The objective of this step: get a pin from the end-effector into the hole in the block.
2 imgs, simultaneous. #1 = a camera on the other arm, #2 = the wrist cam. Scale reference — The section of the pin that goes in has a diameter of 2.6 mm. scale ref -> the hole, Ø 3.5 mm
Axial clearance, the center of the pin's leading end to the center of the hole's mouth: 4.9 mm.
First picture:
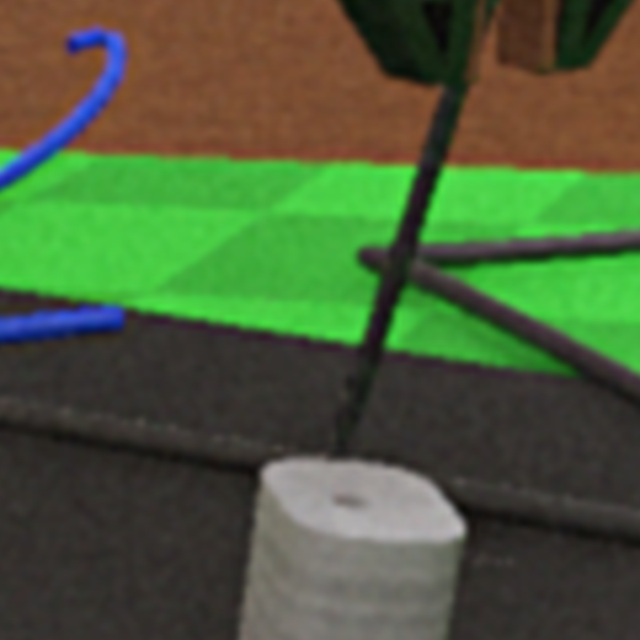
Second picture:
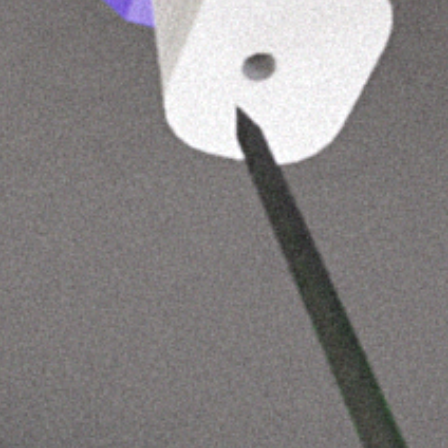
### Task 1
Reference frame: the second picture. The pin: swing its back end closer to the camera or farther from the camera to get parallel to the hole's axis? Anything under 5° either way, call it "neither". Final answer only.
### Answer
Closer
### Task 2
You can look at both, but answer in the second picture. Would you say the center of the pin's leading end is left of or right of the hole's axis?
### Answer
Left
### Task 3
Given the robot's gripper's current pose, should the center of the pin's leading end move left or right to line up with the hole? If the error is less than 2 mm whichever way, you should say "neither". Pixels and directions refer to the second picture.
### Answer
Right
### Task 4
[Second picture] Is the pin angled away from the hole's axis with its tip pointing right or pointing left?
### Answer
Left
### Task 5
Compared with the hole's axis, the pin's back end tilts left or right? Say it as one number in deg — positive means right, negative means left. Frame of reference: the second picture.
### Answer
6.9
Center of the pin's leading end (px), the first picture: (335,457)
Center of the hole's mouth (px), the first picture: (351,501)
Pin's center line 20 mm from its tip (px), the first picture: (398,263)
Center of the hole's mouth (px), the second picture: (260,69)
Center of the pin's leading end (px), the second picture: (236,105)
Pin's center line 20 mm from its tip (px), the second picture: (311,277)
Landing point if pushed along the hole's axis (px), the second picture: (229,74)
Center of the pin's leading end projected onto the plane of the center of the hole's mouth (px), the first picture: (328,504)
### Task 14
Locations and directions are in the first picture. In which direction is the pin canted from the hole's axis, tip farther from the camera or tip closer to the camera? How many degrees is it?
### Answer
1.5° closer
